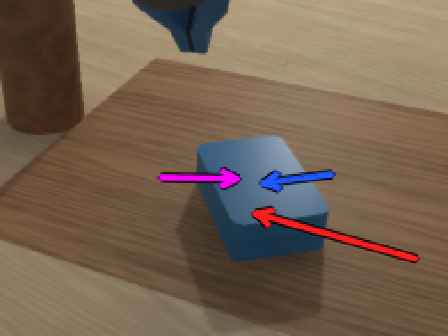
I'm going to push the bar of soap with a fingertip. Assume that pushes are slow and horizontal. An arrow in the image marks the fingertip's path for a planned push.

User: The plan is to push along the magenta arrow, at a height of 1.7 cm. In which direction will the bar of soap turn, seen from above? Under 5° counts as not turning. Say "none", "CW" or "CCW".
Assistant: CW
